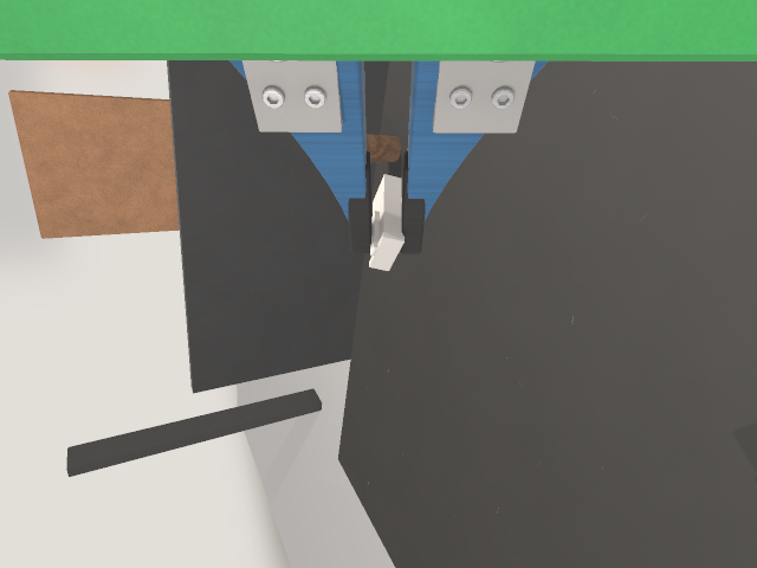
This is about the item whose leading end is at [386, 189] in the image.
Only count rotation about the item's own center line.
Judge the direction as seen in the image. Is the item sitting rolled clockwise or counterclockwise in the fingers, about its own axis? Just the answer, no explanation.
clockwise
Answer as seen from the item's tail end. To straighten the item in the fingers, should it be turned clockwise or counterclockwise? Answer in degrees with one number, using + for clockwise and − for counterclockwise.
-18
